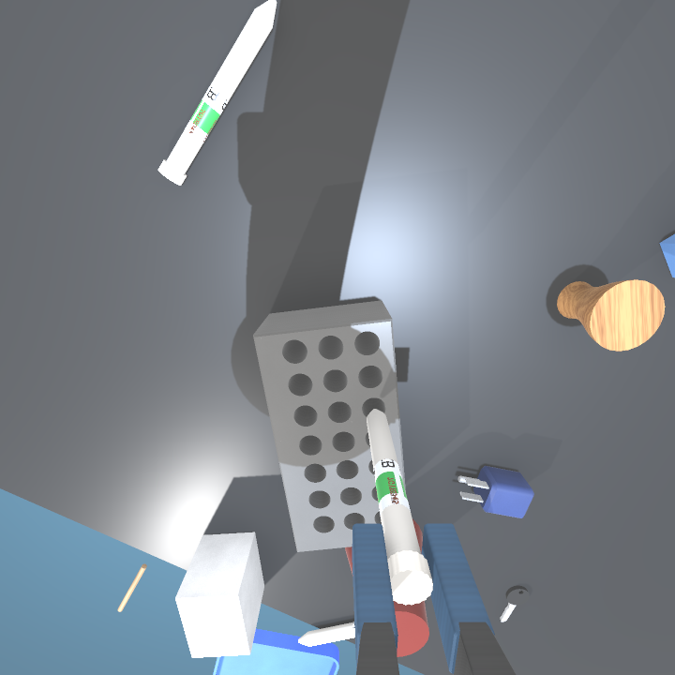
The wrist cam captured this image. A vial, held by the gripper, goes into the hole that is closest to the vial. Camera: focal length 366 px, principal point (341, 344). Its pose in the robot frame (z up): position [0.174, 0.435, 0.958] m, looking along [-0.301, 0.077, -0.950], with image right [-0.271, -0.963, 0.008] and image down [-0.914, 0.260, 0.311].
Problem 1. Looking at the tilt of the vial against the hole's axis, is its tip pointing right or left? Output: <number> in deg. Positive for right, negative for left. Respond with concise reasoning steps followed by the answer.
Tip at (374, 410)
50 mm back along its center line: (385, 464)
If it were straight, that would be at (385, 465)
The difference has a component of 0.3 px right
At about 2.25 px/mm, that's 0.3 / 2.25 = 0.1 mm
Its rear end leans asin(0.1 / 50) = 0° that way
So: 0

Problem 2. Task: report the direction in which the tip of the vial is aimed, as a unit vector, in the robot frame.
[0.00, 0.00, -1.00]

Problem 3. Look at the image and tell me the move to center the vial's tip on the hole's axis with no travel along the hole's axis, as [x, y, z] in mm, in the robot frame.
[-1.1, 0.4, 0.0]

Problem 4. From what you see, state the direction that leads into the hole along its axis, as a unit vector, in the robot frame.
[0.00, 0.00, -1.00]

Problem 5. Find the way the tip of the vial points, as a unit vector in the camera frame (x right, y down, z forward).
[-0.01, -0.31, 0.95]

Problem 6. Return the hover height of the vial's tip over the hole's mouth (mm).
4.8

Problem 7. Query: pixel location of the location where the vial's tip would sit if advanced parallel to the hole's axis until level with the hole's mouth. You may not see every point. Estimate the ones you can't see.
(374, 406)

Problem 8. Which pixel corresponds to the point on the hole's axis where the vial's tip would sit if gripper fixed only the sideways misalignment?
(374, 412)
